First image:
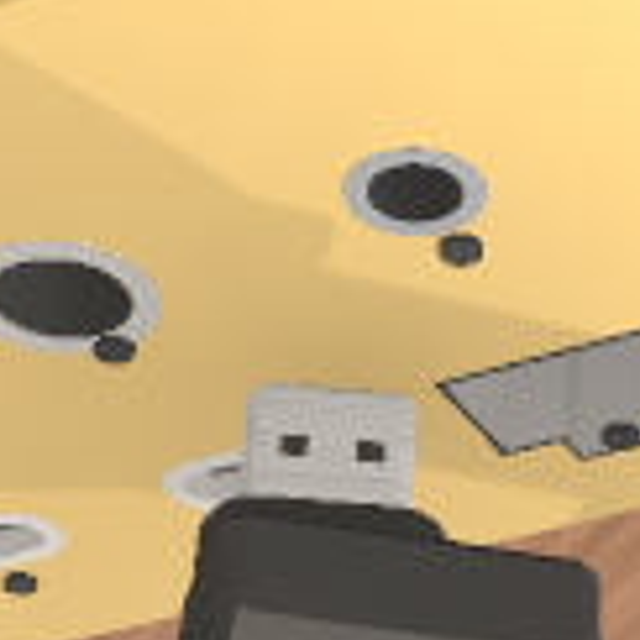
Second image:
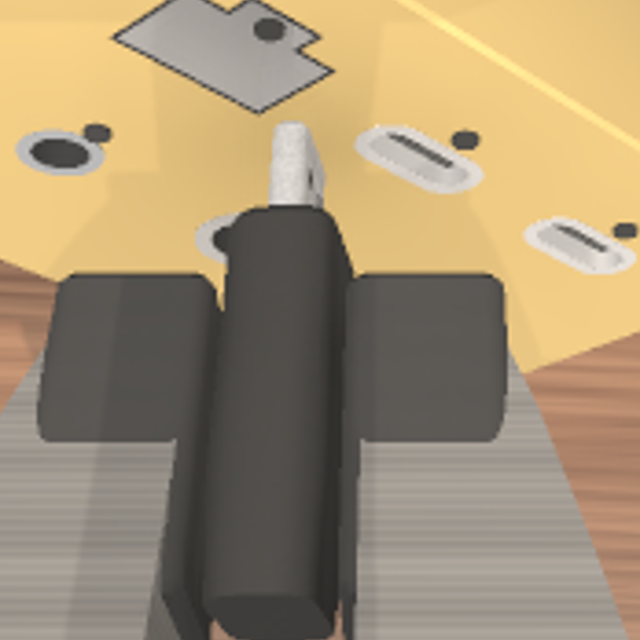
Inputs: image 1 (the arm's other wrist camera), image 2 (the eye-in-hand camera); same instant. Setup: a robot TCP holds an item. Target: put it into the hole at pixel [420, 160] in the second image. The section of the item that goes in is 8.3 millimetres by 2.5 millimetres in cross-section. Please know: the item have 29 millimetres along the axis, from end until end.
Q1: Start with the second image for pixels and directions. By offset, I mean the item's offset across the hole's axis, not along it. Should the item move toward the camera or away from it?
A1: away

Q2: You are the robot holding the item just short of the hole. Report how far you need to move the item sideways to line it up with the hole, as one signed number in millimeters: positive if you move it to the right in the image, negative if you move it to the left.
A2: +8.5 mm

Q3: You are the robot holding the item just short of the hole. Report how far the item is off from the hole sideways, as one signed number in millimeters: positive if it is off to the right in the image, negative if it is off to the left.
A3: -8.5 mm

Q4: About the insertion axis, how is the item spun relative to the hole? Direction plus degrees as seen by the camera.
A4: CW 36°

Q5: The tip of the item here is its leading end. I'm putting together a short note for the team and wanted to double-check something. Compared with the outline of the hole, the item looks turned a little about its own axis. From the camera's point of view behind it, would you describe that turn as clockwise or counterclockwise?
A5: Clockwise

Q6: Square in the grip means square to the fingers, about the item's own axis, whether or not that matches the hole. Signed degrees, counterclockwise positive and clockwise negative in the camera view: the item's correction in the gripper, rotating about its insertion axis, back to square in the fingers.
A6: -8°

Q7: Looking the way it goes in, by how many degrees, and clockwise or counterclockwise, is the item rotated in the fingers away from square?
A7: It's rotated 8° counterclockwise away from square.
